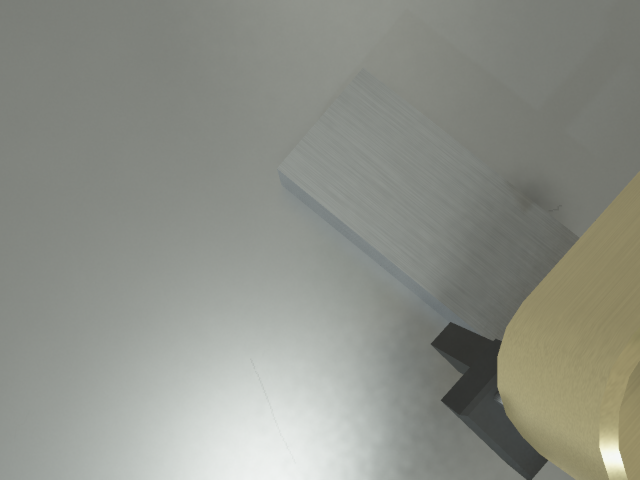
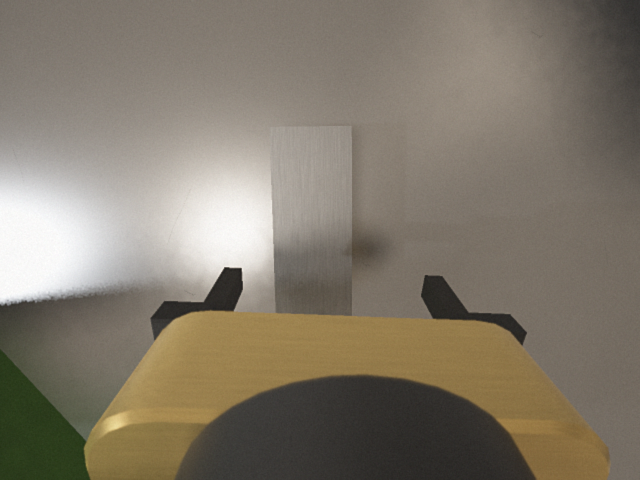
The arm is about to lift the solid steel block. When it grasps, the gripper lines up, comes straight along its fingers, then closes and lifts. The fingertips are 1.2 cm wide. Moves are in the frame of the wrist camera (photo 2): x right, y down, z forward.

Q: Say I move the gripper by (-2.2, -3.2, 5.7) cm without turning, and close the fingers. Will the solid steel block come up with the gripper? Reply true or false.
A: true

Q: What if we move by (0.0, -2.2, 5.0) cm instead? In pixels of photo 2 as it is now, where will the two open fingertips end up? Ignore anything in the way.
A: (261, 235) and (397, 241)

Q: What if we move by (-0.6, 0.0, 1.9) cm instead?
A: (240, 274) and (401, 280)
